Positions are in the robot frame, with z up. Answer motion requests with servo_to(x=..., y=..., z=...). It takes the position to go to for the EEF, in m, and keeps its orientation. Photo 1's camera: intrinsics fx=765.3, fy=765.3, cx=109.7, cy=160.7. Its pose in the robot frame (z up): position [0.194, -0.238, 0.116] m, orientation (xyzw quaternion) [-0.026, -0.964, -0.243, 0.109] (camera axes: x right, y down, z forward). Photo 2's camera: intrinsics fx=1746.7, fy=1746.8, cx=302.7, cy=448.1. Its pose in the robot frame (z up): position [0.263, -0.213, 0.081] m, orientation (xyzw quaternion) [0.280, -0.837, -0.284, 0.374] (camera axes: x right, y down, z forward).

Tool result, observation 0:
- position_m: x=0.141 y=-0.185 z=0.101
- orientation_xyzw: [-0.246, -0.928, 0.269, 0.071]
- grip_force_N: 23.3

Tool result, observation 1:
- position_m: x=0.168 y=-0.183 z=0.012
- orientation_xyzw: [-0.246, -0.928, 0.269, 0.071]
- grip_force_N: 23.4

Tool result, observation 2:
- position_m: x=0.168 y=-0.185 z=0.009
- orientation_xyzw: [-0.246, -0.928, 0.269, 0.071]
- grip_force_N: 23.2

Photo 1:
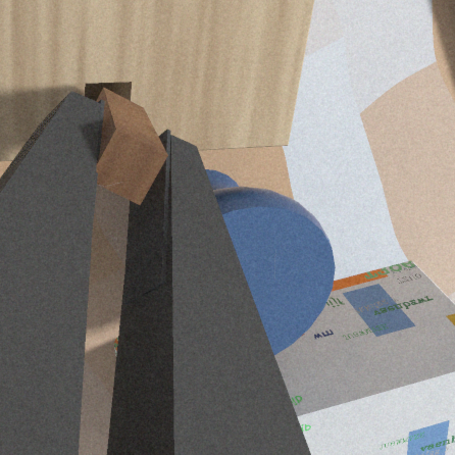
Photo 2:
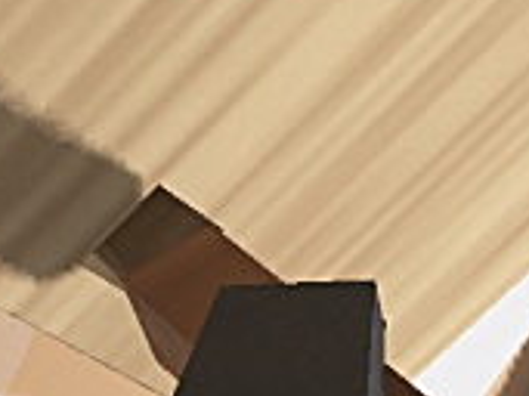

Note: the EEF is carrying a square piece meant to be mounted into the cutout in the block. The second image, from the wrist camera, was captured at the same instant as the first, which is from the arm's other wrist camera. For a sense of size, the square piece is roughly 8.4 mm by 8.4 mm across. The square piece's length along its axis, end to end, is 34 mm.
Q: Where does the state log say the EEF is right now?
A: x=0.168 y=-0.185 z=0.009
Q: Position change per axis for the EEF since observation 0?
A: x=0.027 y=0.000 z=-0.092
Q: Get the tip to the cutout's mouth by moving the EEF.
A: servo_to(x=0.168, y=-0.185, z=0.003)
